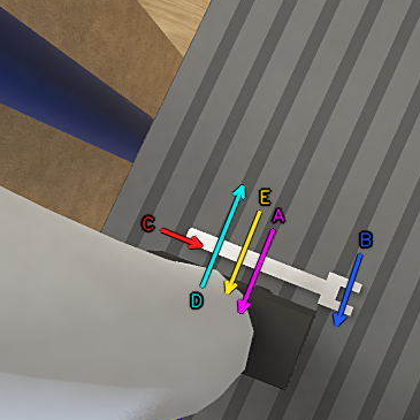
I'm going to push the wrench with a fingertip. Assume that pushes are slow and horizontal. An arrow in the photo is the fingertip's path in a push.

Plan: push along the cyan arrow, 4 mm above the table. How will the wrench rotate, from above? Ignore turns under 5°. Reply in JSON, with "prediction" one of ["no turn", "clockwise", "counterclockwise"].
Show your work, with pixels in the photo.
The push goes from [202, 286] to [242, 187].
In the photo, it goes mostly up.
The center of mass is at [279, 270].
The push's line passes left of the center of mass.
Pushing up, left of the center of mass, turns it clockwise.
Answer: {"prediction": "clockwise"}
